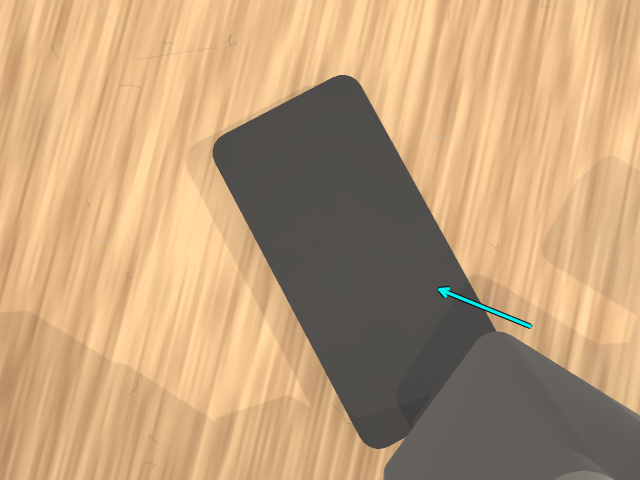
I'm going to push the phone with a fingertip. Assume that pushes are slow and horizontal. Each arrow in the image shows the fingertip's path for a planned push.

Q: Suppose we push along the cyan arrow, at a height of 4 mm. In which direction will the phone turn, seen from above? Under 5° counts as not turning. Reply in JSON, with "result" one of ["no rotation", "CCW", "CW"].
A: {"result": "CW"}
